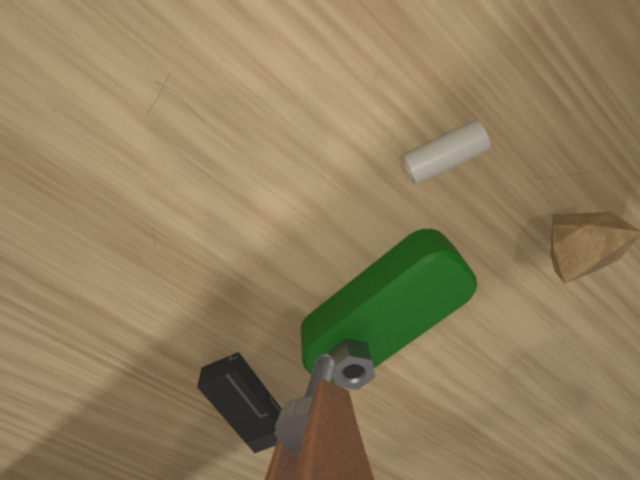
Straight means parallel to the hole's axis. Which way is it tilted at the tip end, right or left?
right
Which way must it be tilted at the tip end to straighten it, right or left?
left
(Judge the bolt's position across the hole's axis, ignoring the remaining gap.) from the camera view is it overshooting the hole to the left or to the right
to the left
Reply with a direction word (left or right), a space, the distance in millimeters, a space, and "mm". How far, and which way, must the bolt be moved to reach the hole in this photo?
right 10.3 mm
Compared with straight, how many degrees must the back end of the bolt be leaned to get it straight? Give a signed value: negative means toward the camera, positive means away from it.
+7°
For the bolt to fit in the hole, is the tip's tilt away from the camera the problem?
Yes
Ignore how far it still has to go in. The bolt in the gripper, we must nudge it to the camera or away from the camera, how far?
Away from the camera, 11.8 mm.
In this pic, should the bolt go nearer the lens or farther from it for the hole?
Farther
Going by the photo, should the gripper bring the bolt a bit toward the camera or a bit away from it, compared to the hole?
A bit away from the camera, 11.8 mm.
